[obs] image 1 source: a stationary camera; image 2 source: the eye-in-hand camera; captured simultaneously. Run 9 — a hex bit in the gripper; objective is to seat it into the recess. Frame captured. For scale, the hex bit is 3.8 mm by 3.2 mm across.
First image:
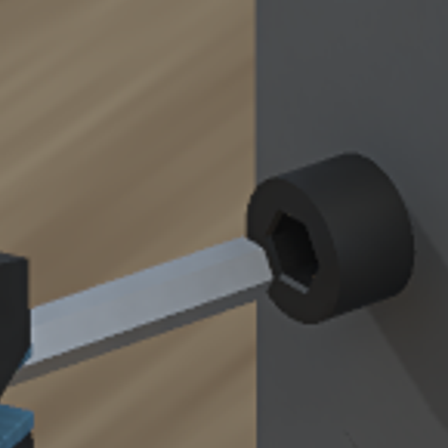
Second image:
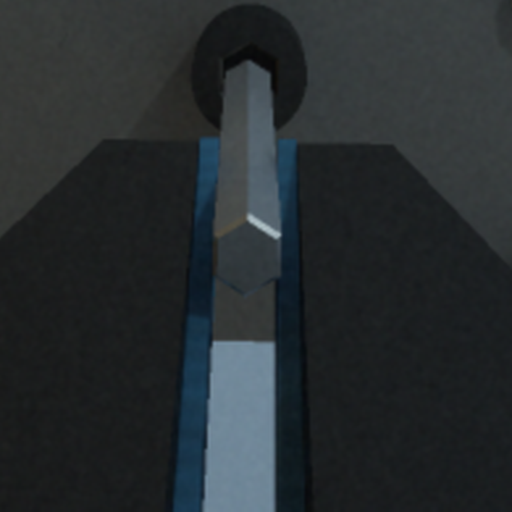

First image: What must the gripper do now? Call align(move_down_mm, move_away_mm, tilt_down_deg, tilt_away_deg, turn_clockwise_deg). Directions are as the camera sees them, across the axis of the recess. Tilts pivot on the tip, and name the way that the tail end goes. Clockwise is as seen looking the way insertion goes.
align(-0.1, 0.0, 0, 1, 0)
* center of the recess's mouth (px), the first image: (292, 251)
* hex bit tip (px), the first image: (255, 266)
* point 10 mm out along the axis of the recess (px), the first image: (152, 300)
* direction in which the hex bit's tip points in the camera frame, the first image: [0.83, -0.25, 0.49]
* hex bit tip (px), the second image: (247, 85)
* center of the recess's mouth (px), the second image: (249, 76)
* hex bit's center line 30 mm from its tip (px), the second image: (247, 230)
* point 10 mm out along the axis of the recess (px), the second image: (248, 110)
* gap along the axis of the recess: 2.7 mm
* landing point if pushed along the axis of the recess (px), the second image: (247, 77)
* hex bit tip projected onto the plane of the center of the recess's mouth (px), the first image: (292, 253)
